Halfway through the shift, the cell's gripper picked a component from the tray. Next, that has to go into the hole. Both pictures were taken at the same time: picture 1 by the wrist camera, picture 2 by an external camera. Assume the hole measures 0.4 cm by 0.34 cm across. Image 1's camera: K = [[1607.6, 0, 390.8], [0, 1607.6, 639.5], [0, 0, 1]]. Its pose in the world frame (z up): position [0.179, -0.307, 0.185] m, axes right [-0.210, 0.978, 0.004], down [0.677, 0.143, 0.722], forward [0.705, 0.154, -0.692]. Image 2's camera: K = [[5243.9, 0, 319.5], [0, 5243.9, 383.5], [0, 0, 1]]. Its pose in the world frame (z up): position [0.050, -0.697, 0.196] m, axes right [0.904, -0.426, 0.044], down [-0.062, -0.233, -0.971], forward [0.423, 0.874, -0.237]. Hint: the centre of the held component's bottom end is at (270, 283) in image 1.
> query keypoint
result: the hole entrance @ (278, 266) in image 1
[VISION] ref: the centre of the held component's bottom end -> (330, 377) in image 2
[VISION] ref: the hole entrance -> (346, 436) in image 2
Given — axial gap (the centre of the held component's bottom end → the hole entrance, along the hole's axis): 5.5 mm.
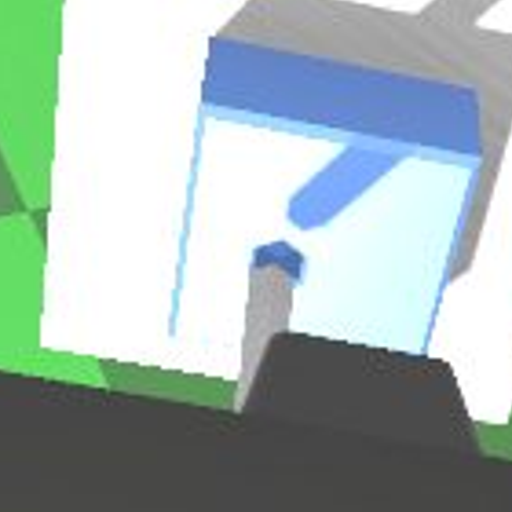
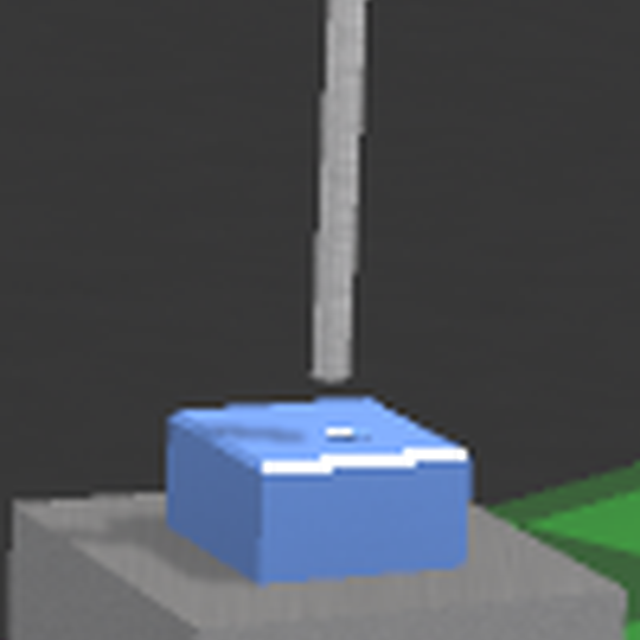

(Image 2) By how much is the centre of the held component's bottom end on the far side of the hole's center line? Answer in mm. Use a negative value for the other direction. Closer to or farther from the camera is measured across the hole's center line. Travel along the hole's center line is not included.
-1.5
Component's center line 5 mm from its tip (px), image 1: (266, 325)
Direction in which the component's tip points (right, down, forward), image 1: [0.00, -0.72, 0.69]
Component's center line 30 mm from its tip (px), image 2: (346, 34)
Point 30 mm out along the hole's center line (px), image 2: (362, 96)
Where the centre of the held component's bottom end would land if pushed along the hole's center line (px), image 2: (327, 439)
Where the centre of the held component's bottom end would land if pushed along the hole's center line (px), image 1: (274, 240)
